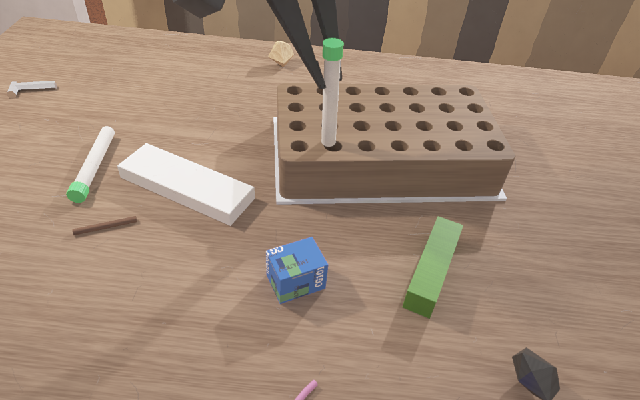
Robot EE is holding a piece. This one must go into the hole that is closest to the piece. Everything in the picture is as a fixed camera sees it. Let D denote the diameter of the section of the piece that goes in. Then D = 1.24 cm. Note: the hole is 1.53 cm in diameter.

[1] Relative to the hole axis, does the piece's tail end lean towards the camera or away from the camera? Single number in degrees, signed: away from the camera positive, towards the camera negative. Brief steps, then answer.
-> If it were straight, the piece would be seen about 52° from end-on
It's seen about 52° from end-on
Its tail end leans 52 - 52 = 0°
Final answer: 0
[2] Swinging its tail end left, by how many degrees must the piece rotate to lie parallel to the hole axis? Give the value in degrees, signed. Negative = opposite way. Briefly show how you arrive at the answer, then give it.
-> Tip at (328, 142)
50 mm back along its center line: (330, 92)
If it were straight, that would be at (333, 92)
The difference has a component of 2.4 px left
At about 1.26 px/mm, that's 2.4 / 1.26 = 1.9 mm
Its tail end leans asin(1.9 / 50) = 2° that way, so its tip points right
Final answer: -2
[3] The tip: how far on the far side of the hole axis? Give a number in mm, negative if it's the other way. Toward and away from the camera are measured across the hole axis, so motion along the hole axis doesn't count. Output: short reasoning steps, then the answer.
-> Tip at (328, 142), hole at (333, 145)
Gap along the axis ≈ 0.4 mm
Pushed straight in, it lands at (328, 142)
Its miss has a component of 2.4 px away from the camera
Scale that way ≈ 0.71 px/mm
Offset = 2.4 / 0.71 = 3.4 mm
Final answer: 3.4
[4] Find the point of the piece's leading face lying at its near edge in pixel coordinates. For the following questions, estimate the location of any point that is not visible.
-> (328, 146)
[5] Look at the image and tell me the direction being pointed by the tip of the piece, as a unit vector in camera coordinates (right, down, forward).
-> [-0.02, 0.71, 0.70]
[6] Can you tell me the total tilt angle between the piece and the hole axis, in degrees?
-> 2
